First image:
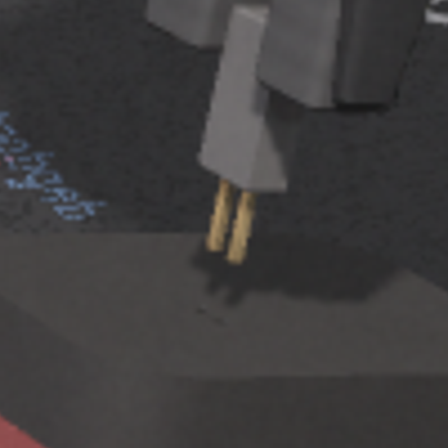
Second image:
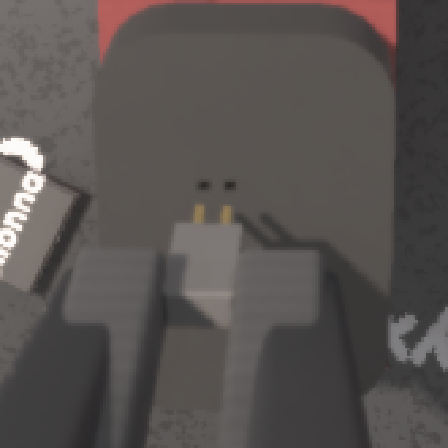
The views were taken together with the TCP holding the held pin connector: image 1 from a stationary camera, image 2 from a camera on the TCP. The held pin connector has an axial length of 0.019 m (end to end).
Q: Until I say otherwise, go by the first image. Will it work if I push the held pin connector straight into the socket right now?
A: Yes. It's lined up and straight, so slide it straight in.
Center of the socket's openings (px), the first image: (211, 315)
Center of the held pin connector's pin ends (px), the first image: (224, 254)
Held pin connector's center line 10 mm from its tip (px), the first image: (252, 129)
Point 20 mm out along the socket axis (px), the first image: (267, 65)
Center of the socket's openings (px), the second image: (217, 187)
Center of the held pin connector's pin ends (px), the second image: (213, 209)
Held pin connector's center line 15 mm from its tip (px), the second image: (202, 288)
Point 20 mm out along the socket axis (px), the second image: (202, 290)
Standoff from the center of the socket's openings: 0.0049 m
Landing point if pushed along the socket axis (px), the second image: (216, 186)
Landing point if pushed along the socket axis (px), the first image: (210, 315)
